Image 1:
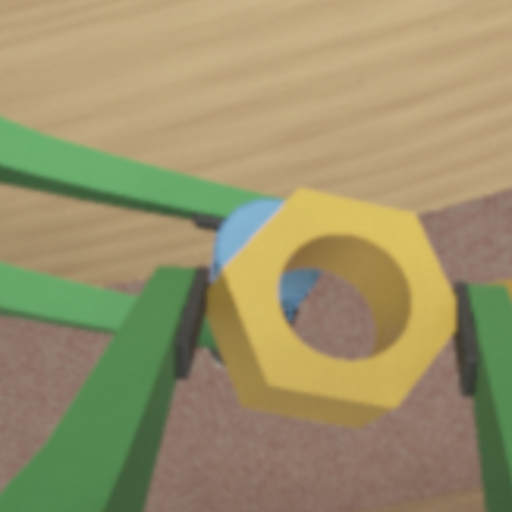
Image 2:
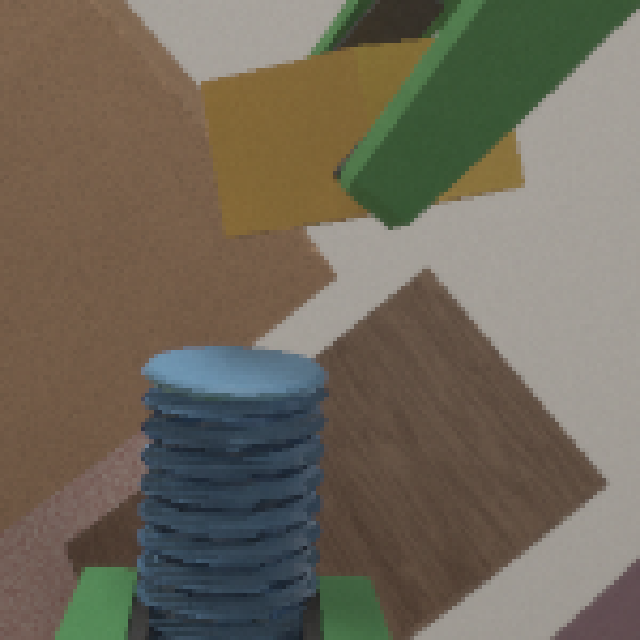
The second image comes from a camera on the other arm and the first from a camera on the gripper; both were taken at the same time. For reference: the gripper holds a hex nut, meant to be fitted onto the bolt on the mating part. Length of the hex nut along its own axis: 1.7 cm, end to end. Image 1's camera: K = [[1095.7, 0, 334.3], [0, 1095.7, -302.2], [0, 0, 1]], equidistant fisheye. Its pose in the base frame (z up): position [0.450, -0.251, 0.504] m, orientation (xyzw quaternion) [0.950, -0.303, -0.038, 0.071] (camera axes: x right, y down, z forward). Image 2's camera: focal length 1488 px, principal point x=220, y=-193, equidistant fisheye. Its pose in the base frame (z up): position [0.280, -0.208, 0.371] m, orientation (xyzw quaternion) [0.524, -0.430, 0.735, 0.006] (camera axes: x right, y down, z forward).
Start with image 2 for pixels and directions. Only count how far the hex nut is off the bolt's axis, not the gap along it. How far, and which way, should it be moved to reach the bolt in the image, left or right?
13.9 mm left
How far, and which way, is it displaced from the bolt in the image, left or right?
13.9 mm right
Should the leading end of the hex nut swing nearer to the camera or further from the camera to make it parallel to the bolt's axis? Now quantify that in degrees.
further, 8 deg
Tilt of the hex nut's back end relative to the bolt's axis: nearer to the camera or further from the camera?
further
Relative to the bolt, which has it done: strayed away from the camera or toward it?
away
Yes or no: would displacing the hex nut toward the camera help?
Yes
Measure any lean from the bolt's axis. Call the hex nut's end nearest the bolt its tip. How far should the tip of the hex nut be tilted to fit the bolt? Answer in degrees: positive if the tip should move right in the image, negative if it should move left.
-12°
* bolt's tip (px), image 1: x=270, y=249
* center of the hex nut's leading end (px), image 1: x=314, y=326
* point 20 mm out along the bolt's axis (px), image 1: x=277, y=228
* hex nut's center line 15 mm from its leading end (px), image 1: x=342, y=299
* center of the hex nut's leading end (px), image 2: x=370, y=215
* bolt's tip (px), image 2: x=235, y=365
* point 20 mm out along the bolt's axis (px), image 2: x=242, y=181
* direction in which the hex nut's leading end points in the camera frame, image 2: [0.16, 0.95, -0.28]
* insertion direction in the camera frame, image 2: [-0.03, 0.99, -0.13]
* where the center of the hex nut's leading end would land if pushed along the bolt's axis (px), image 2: x=364, y=350
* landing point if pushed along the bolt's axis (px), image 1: x=305, y=335
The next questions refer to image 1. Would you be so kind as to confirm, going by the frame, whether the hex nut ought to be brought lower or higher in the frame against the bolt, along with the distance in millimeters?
Higher, 15.5 mm
